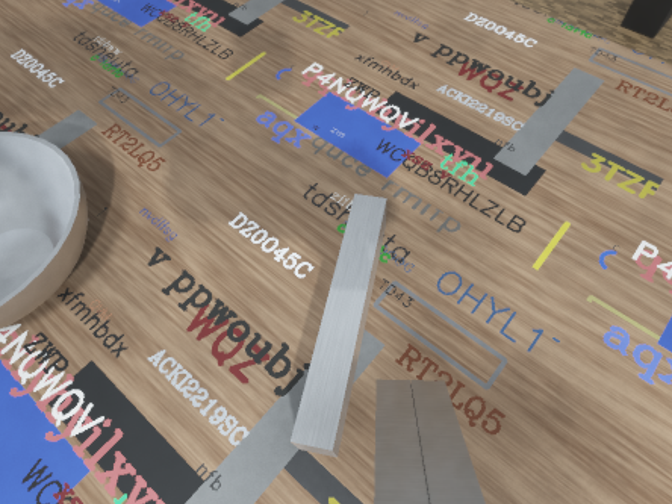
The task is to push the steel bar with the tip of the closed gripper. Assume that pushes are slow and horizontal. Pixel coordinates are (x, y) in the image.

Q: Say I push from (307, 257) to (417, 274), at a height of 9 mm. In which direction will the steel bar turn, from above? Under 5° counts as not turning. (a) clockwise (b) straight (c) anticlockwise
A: a
